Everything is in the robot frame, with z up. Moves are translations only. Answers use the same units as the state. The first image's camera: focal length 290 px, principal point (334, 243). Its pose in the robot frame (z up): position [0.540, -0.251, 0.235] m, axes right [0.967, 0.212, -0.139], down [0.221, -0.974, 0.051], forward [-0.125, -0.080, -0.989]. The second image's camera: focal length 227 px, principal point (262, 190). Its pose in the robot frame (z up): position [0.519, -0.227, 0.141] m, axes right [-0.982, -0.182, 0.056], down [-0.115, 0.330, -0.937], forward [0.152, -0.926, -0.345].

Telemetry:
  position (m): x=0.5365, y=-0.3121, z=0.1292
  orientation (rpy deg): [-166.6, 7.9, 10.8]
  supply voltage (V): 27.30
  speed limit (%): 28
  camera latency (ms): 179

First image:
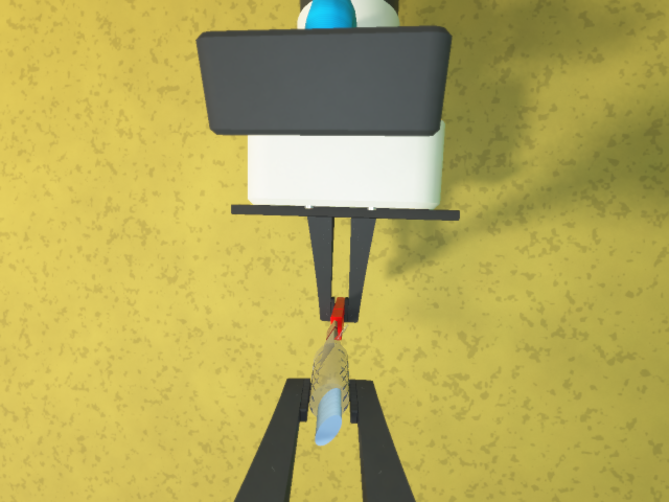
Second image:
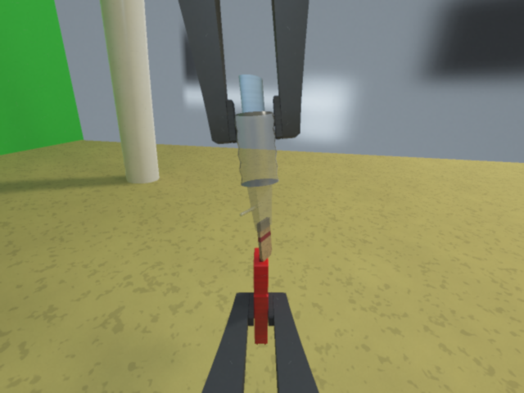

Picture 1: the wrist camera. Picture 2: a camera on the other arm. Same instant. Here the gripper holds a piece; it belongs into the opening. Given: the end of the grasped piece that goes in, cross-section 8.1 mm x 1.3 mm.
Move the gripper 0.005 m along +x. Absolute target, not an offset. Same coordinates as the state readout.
x=0.5415, y=-0.3121, z=0.1292
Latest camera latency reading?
179 ms
